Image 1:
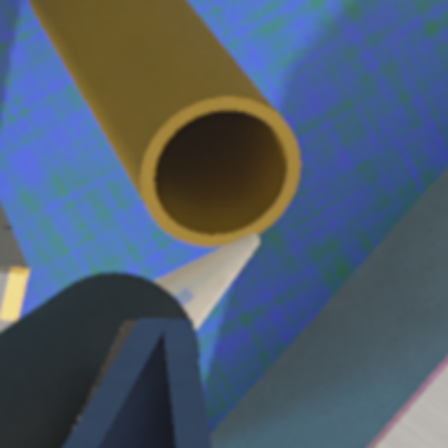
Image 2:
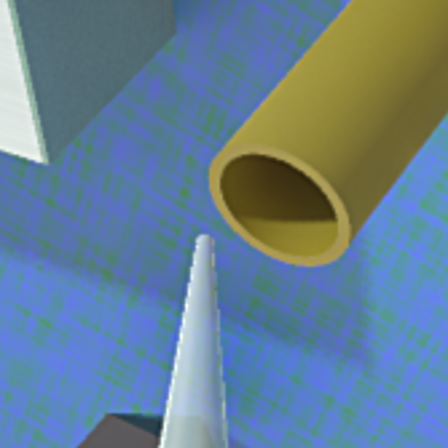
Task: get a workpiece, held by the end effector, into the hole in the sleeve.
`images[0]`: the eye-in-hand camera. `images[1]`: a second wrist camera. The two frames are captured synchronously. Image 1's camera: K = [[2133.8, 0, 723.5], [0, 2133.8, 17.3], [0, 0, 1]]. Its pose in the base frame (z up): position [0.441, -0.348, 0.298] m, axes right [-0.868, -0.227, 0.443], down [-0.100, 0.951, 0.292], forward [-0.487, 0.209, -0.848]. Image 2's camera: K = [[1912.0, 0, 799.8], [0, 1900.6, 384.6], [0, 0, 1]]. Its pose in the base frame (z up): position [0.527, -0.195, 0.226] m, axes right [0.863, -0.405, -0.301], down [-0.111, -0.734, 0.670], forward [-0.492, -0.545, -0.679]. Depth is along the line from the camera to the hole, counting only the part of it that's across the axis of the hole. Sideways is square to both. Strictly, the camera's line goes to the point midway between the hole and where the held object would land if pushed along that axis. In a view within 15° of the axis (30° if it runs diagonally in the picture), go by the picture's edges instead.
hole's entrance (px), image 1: (221, 172)
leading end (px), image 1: (251, 240)
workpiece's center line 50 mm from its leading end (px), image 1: (113, 356)
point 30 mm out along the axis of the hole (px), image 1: (298, 284)
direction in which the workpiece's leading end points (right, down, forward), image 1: [0.00, -0.08, 1.00]
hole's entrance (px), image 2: (279, 206)
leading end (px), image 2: (205, 240)
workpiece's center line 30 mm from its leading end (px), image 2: (195, 419)
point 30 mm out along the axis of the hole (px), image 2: (133, 387)
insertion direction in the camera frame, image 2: [0.30, -0.67, 0.68]
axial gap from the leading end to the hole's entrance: 10.3 mm
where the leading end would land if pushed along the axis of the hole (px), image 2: (253, 182)
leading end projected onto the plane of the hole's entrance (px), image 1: (227, 204)
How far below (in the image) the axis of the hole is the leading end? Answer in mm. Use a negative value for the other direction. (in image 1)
3.7
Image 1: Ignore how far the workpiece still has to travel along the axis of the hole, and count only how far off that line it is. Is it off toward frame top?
No
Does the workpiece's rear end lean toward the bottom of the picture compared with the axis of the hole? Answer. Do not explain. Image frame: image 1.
no
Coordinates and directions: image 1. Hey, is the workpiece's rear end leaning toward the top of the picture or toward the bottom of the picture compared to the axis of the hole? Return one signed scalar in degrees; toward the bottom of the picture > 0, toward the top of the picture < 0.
-14
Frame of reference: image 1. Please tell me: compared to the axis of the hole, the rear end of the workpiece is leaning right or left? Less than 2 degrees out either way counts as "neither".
left
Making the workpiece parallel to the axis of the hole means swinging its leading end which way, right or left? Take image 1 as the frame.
left
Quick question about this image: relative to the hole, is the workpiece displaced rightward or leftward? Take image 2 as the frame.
It's displaced leftward.
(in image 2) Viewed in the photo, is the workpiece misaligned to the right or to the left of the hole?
Left
